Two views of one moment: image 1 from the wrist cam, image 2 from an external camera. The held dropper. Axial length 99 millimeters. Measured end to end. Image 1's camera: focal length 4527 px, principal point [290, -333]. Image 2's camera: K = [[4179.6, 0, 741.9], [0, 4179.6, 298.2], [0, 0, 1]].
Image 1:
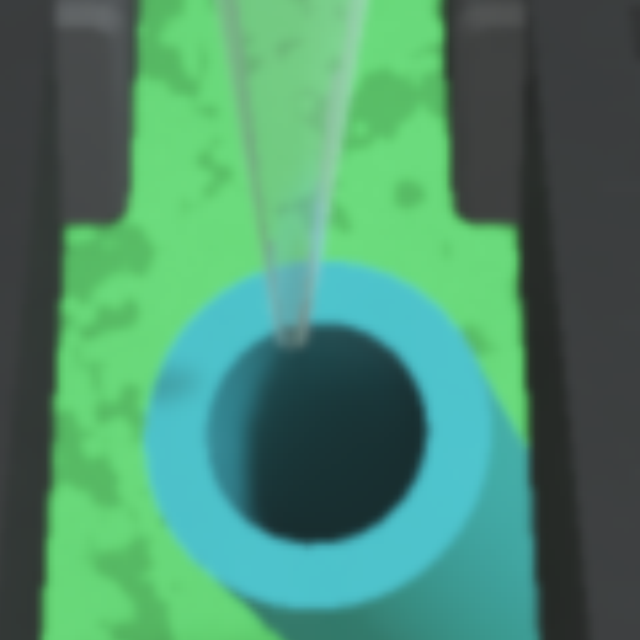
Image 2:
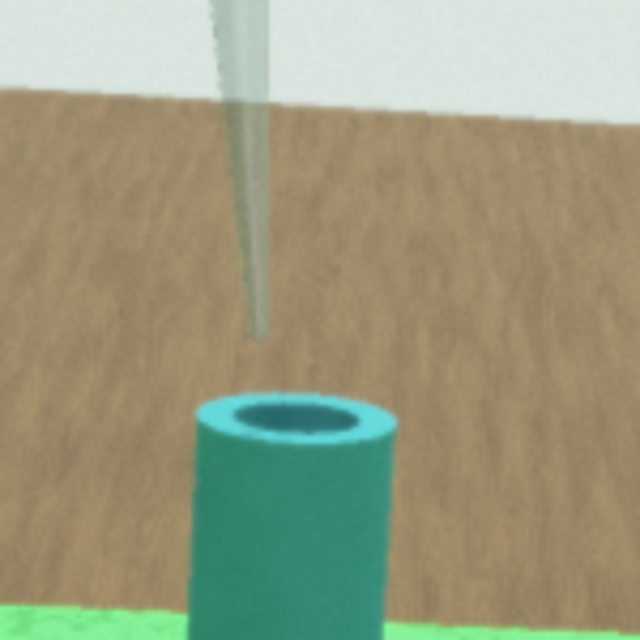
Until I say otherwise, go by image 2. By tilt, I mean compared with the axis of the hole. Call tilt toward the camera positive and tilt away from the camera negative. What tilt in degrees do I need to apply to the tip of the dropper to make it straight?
-10°

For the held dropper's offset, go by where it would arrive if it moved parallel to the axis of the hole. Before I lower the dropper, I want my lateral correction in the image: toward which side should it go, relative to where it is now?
The right.

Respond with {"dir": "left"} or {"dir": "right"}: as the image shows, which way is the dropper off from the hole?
{"dir": "left"}

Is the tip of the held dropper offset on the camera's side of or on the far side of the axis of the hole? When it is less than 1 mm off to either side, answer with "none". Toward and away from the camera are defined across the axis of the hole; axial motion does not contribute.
none

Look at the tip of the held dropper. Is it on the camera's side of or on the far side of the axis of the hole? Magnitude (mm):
0.4 mm to the far side

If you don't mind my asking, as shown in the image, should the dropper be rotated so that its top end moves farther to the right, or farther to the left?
Its top end should move 6° farther to the right.
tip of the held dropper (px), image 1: [290, 332]
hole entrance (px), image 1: [316, 432]
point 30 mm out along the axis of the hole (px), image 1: [216, 306]
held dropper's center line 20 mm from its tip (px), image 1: [290, 179]
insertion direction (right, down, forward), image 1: [0.15, 0.34, 0.93]
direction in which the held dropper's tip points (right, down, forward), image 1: [0.00, 0.48, 0.88]
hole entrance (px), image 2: [297, 417]
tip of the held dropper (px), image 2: [259, 338]
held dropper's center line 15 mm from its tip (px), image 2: [249, 167]
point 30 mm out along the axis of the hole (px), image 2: [314, 82]
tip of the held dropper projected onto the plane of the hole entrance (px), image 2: [256, 414]
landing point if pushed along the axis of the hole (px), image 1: [311, 361]

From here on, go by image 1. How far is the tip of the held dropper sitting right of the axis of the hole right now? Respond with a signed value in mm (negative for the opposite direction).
-0.2

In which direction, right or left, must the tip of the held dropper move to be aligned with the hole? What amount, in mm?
0.2 mm right
